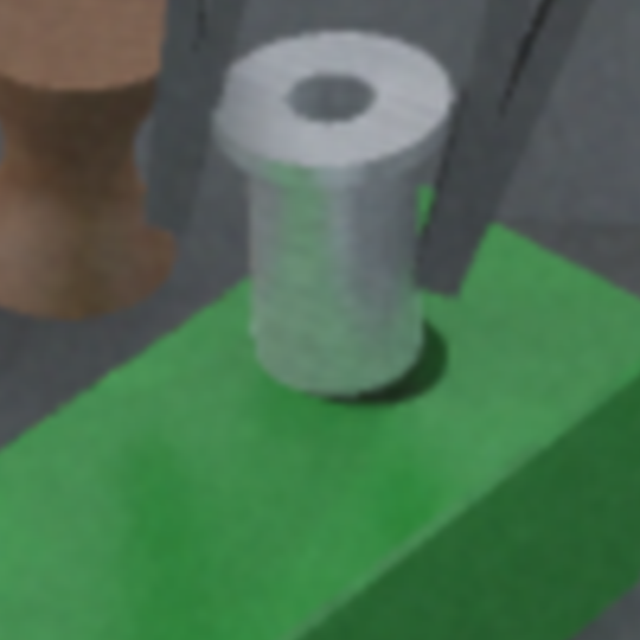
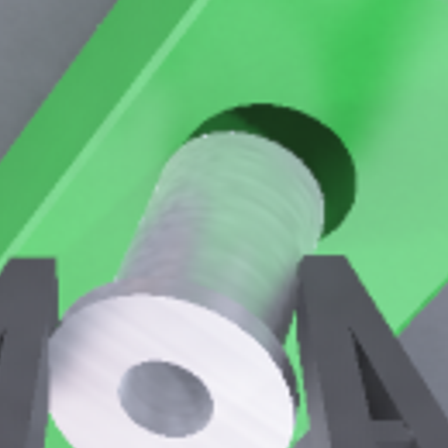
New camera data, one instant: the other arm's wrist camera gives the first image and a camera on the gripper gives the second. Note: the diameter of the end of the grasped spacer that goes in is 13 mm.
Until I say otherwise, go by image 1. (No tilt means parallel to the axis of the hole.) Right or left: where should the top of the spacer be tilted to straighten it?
right
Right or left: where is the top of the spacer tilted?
left
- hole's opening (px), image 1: (360, 350)
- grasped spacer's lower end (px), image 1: (337, 342)
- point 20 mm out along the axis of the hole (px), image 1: (386, 145)
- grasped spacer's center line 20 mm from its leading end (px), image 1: (332, 132)
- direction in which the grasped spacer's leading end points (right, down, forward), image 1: [0.14, 0.73, 0.67]
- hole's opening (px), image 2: (266, 179)
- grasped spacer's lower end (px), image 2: (241, 202)
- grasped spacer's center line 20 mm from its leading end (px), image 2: (177, 369)
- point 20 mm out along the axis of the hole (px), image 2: (238, 347)
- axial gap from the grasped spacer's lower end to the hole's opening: 1.6 mm
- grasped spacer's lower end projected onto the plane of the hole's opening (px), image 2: (243, 191)
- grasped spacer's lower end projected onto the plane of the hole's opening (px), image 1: (335, 357)
